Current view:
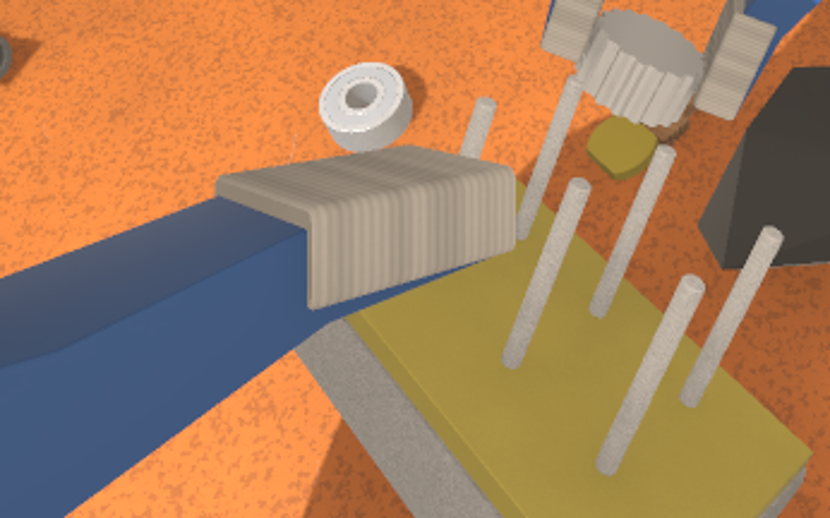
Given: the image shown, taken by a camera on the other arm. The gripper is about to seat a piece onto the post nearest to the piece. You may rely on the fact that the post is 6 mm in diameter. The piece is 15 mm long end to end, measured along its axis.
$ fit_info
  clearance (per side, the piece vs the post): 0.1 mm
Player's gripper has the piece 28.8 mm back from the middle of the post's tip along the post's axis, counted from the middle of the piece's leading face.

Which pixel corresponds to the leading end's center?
(627, 89)
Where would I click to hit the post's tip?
(581, 183)
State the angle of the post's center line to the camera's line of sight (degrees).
56
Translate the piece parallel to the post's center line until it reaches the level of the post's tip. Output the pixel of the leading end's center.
(591, 180)
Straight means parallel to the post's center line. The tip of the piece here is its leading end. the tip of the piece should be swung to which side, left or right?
right
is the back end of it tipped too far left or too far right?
right
